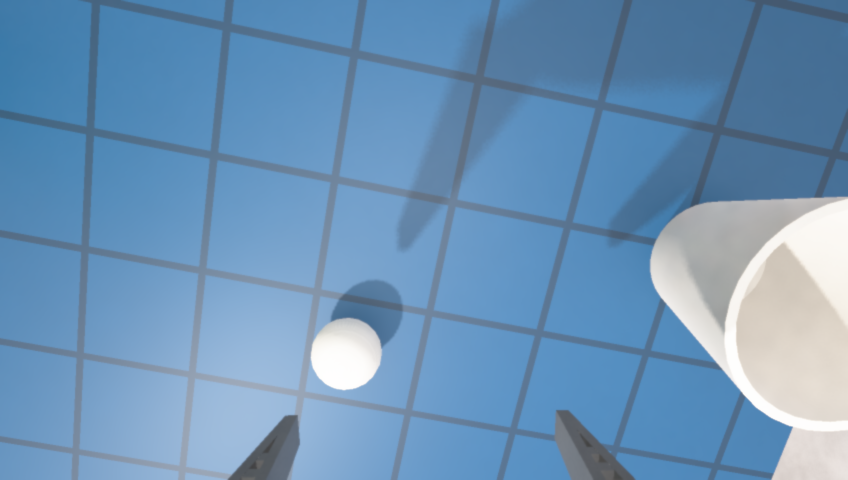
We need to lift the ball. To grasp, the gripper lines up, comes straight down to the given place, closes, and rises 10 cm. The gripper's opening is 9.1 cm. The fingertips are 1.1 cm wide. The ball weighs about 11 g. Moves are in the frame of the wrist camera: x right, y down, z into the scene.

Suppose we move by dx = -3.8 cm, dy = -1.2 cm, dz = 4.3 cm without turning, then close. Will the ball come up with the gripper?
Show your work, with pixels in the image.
Open fingertips: (239, 362) and (442, 358)
Their height above the table: 3.0 cm
Way in: clear.
The fingers overlap it by 0.3 cm from their tips.
They meet a corner or a slope.
That's too steep for friction to hold.
Answer: No

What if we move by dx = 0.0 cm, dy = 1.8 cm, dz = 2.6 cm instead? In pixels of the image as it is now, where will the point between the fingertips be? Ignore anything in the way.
(426, 445)

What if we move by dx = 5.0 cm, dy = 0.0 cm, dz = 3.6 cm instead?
(543, 393)
